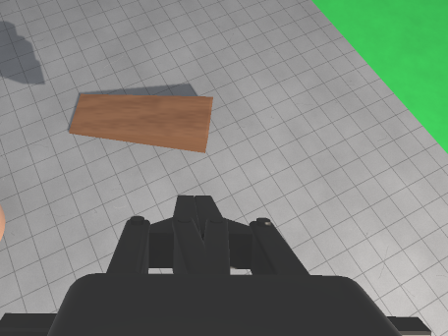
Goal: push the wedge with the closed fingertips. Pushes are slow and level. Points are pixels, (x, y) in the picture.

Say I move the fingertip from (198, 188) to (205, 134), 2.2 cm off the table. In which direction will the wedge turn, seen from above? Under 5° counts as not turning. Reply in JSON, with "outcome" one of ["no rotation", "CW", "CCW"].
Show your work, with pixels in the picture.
In the picture, it goes mostly up.
The center of mass is at (158, 120). Projected to the push's height, it's at (158, 112).
The push's line passes right of the center of mass.
Pushing up, right of the center of mass, turns it counterclockwise.
Answer: {"outcome": "CCW"}
